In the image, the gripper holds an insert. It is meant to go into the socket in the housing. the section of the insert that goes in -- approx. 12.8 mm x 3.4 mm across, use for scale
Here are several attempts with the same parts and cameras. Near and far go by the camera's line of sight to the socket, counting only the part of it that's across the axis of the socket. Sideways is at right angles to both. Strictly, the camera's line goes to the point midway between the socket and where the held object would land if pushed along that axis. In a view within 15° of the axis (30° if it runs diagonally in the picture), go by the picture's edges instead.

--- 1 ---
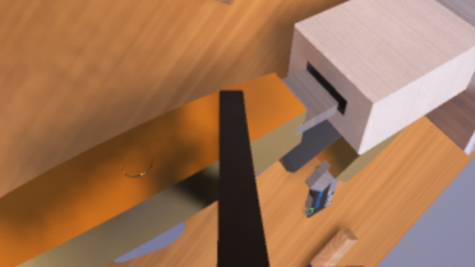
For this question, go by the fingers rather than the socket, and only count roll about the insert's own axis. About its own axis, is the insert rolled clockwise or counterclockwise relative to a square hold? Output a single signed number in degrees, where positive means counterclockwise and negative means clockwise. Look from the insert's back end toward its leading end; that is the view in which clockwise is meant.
0
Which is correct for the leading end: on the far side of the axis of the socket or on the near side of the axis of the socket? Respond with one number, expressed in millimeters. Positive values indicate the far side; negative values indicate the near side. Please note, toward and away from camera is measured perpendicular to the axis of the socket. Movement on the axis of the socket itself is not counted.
0.0

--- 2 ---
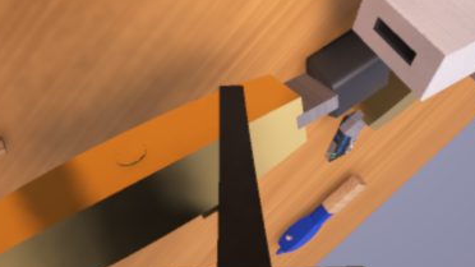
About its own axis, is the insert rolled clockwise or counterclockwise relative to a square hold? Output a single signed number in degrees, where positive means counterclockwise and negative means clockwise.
19
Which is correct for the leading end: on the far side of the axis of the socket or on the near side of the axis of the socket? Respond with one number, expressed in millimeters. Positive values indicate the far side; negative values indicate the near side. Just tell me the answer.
-1.4

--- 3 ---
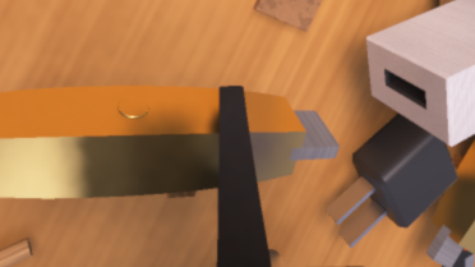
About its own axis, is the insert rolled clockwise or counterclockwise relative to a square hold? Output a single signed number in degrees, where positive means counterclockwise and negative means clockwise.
13
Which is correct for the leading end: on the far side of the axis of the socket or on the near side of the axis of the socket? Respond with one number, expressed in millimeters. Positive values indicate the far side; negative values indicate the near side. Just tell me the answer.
-1.5

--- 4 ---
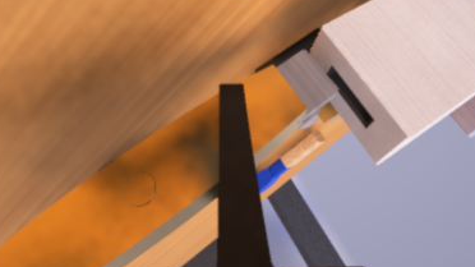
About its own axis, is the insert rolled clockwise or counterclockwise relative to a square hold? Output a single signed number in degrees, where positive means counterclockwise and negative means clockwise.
-15
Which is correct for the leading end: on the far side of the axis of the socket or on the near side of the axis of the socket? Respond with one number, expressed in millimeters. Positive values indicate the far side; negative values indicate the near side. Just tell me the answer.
4.1

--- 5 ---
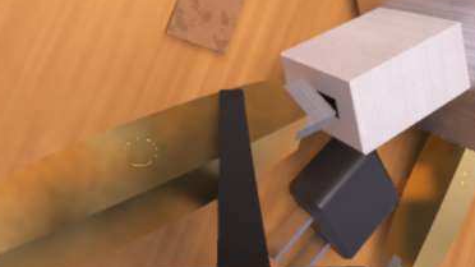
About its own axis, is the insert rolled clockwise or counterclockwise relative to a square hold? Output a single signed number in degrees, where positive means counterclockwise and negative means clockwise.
0
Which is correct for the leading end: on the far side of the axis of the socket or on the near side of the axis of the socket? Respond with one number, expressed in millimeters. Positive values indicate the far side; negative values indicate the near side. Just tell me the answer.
-4.6
